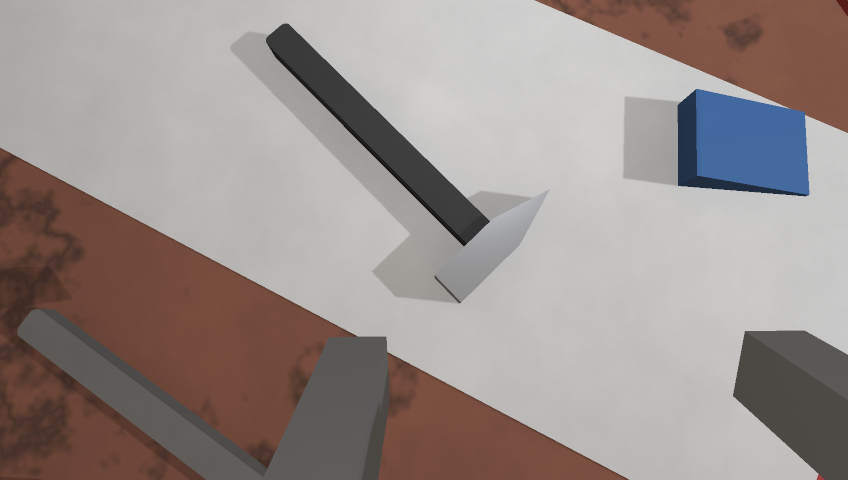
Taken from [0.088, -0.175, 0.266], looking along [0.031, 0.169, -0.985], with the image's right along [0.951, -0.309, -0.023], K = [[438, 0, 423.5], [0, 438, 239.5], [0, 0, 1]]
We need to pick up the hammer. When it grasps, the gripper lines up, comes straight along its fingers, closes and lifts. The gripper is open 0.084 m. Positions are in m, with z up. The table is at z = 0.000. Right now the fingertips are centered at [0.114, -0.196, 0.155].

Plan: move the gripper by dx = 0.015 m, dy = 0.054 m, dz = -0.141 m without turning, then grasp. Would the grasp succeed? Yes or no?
No

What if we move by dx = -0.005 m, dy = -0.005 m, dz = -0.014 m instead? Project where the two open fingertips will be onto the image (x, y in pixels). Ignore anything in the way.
[382, 384] and [692, 380]

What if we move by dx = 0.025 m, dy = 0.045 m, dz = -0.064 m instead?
[429, 219] and [637, 215]

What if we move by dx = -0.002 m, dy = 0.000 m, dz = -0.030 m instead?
[391, 356] and [662, 353]

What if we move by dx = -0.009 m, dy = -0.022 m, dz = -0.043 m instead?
[395, 426] and [650, 423]
